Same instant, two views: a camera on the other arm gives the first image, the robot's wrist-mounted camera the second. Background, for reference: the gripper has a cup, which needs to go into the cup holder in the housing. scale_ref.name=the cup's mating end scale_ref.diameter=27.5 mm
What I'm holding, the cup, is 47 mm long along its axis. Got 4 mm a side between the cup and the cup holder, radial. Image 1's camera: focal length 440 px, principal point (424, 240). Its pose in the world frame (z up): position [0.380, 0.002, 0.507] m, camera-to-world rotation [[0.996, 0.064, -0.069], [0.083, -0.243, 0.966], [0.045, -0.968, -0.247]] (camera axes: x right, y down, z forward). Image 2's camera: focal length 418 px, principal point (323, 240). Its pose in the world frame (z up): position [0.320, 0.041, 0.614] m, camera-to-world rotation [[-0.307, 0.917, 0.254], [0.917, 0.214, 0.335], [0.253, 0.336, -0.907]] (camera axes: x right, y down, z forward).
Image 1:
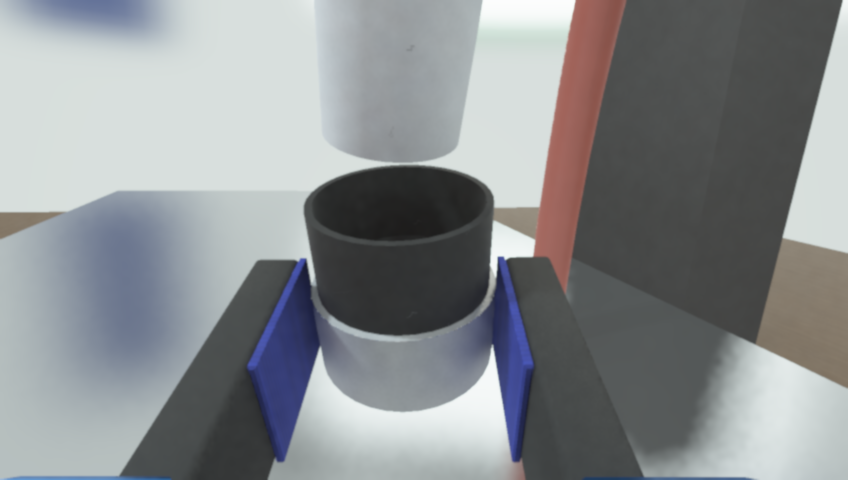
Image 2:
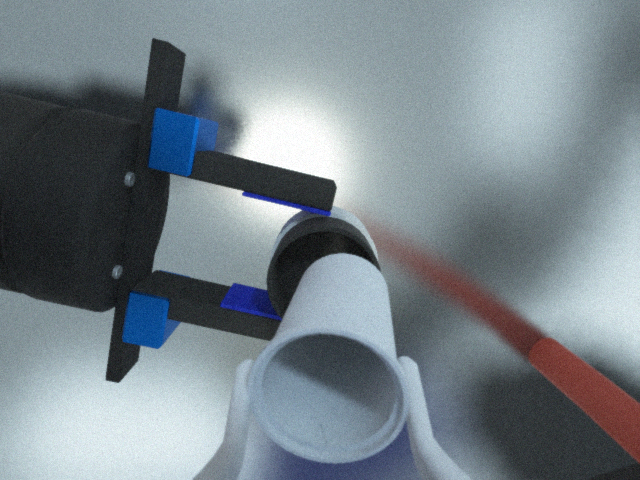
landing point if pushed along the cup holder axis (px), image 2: (341, 283)
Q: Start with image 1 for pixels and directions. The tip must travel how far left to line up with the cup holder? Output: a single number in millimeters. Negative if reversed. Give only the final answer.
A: -0.9
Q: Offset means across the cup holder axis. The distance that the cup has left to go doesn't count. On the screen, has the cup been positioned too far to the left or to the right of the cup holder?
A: It has been positioned too far to the left.
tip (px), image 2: (342, 295)
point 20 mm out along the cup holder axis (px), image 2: (324, 305)
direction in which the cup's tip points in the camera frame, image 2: [0.11, -0.32, 0.94]
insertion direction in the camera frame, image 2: [0.00, -0.22, 0.97]
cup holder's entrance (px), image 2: (324, 283)
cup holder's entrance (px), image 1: (399, 197)
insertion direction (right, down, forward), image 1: [0.02, 0.87, 0.50]
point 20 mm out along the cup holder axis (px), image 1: (393, 97)
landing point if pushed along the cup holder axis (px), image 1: (394, 187)
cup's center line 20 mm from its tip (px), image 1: (397, 24)
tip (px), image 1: (391, 132)
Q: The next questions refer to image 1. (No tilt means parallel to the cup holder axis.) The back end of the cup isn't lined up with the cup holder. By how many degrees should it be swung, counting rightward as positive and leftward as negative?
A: -6°
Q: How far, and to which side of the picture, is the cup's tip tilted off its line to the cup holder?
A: 6° to the left
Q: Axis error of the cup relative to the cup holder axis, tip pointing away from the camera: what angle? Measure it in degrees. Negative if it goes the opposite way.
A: 6
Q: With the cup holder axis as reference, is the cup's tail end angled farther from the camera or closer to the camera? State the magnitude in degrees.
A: closer, 6°
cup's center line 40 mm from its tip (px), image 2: (330, 377)
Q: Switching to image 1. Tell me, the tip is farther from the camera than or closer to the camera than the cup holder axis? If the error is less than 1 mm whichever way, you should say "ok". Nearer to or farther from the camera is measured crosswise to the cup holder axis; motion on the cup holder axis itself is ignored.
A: farther
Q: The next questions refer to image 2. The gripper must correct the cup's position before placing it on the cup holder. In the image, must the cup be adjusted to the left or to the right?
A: To the left
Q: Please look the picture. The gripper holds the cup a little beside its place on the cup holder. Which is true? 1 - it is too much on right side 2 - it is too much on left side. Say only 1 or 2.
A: 1
